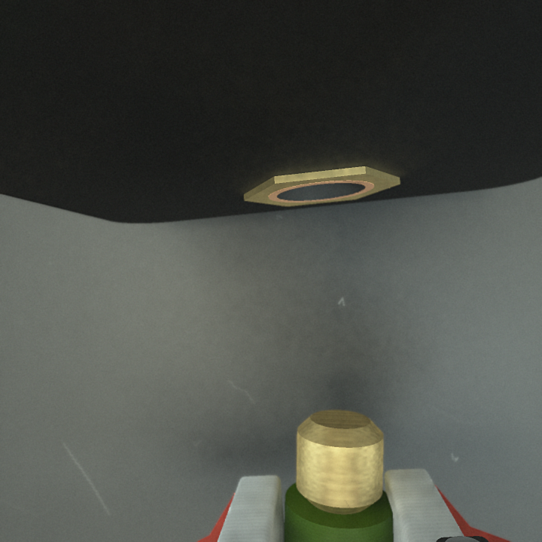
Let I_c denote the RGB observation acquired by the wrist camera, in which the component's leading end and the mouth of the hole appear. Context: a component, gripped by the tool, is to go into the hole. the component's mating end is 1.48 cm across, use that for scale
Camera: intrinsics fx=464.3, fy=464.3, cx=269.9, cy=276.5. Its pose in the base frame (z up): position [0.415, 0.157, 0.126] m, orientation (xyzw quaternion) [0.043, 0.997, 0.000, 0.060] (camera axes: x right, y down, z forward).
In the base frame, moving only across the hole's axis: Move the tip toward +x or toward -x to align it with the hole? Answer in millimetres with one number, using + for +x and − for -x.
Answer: 0.0
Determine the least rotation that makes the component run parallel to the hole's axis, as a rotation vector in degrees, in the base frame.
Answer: [0, 0, 6]
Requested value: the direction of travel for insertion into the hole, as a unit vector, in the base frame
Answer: [0.00, -1.00, 0.00]
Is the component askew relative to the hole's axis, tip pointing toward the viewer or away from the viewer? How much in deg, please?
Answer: 0°
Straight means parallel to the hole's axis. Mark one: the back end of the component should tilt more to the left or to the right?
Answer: right
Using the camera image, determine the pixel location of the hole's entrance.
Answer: [320, 192]
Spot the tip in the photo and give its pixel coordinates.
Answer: [340, 418]
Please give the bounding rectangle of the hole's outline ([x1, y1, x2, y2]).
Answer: [276, 182, 365, 200]
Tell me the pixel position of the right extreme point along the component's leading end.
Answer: [370, 420]
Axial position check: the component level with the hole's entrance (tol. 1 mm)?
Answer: No
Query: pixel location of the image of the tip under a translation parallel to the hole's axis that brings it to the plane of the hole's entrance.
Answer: [320, 192]
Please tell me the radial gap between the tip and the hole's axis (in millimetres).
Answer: 0.2 mm
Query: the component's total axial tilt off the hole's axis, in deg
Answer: 6°
